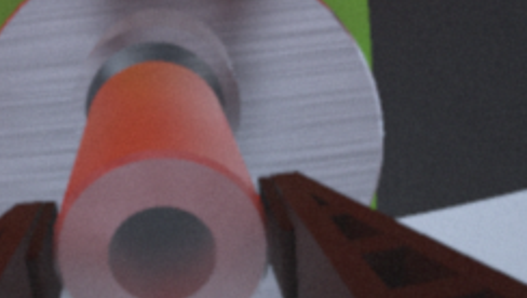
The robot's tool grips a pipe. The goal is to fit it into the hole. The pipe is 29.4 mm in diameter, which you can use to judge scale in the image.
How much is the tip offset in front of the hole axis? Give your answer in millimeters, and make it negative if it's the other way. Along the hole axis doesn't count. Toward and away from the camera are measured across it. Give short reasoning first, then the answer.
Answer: Tip at (155, 128), hole at (155, 111)
Gap along the axis ≈ 7.5 mm
Pushed straight in, it lands at (156, 118)
Its miss has a component of 7.2 px away from the viewer
Scale that way ≈ 4.25 px/mm
Offset = 7.2 / 4.25 = 1.7 mm
=> -1.7

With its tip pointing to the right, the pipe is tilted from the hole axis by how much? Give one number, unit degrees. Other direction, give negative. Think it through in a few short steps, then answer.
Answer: Tip at (155, 128)
50 mm back along its center line: (160, 221)
If it were straight, that would be at (142, 227)
The difference has a component of 16.8 px to the right
At about 6.77 px/mm, that's 16.8 / 6.77 = 2.5 mm
Its rear end leans asin(2.5 / 50) = 3° that way, so its tip points to the left
=> -3

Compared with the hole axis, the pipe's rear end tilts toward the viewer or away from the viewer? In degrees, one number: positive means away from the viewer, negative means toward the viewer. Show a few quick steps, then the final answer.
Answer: Tip at (155, 128)
50 mm back along its center line: (160, 221)
If it were straight, that would be at (142, 227)
The difference has a component of 8.3 px toward the viewer
At about 6.07 px/mm, that's 8.3 / 6.07 = 1.4 mm
Its rear end leans asin(1.4 / 50) = 2° that way, so its tip points away from the viewer
=> -2

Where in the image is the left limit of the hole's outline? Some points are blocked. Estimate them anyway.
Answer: (85, 101)

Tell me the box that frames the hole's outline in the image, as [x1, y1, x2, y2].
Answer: [85, 41, 225, 176]

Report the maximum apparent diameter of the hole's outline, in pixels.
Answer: 140 px

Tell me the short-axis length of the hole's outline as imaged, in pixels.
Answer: 134 px

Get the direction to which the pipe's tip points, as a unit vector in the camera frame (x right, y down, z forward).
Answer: [0.00, -0.16, 0.99]

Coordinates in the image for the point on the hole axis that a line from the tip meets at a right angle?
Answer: (154, 120)

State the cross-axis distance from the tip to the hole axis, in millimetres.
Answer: 1.8 mm
